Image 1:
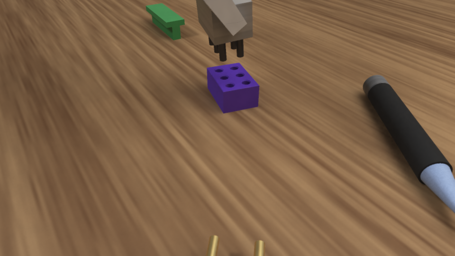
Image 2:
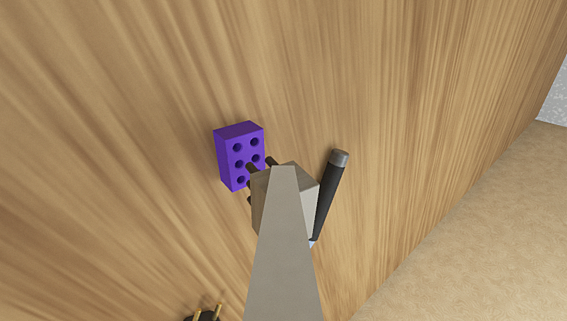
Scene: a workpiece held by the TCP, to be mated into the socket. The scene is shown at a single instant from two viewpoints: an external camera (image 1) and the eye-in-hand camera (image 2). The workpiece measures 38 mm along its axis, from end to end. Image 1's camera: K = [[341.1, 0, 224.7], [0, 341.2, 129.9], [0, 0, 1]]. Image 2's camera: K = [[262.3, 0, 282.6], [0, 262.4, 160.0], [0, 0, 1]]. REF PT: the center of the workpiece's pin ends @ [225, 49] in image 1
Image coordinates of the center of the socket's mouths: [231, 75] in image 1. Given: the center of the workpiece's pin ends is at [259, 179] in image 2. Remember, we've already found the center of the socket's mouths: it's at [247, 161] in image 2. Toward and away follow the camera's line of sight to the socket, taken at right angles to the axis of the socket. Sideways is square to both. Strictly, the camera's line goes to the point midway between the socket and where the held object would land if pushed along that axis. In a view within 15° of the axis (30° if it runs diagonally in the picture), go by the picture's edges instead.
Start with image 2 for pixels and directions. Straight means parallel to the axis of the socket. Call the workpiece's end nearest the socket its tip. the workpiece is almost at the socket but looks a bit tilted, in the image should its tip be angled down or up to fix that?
its tip should be angled down.
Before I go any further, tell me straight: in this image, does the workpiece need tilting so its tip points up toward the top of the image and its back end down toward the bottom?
No
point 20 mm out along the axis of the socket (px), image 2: [264, 175]
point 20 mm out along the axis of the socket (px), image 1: [232, 49]
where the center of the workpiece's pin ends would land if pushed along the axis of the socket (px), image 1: [226, 77]
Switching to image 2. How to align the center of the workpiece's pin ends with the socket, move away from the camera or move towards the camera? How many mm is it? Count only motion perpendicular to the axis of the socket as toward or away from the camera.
away, 3 mm
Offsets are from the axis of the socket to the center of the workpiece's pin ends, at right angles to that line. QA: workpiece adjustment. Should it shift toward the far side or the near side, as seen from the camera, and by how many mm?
Far side, 3 mm
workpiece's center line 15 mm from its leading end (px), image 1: [224, 29]
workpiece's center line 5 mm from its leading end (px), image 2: [263, 184]
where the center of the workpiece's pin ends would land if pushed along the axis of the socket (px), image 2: [241, 164]
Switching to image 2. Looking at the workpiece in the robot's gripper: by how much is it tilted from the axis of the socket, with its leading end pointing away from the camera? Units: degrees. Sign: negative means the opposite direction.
0
